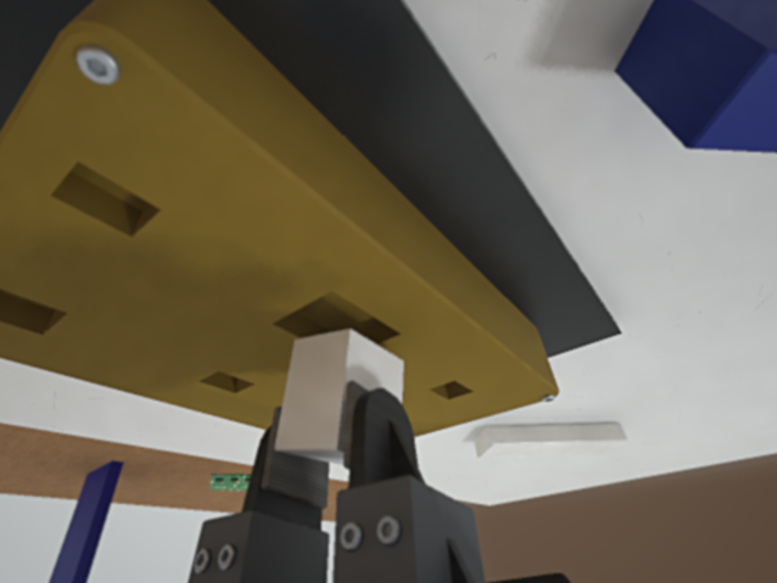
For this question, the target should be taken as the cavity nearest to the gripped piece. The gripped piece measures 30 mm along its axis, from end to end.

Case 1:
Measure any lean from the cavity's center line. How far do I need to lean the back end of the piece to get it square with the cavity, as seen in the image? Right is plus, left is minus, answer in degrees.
7°

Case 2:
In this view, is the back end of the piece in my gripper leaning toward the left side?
Yes

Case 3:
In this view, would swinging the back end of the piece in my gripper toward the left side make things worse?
Yes

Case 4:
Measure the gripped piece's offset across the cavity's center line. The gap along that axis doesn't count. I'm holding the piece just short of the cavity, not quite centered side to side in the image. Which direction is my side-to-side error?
Rightward.

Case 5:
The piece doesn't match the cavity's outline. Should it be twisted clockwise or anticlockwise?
anticlockwise

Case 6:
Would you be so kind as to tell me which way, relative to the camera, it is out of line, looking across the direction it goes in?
Away from the camera

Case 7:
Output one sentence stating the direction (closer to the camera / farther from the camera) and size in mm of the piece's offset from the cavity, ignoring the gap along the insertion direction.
The piece is 5.2 mm farther from the camera.

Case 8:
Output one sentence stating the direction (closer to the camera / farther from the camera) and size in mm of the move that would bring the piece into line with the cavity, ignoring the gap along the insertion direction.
Move it 5.2 mm closer to the camera.

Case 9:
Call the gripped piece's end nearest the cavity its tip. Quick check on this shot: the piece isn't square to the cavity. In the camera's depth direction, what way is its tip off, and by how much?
Toward the camera, 8°

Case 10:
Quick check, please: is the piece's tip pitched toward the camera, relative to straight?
Yes
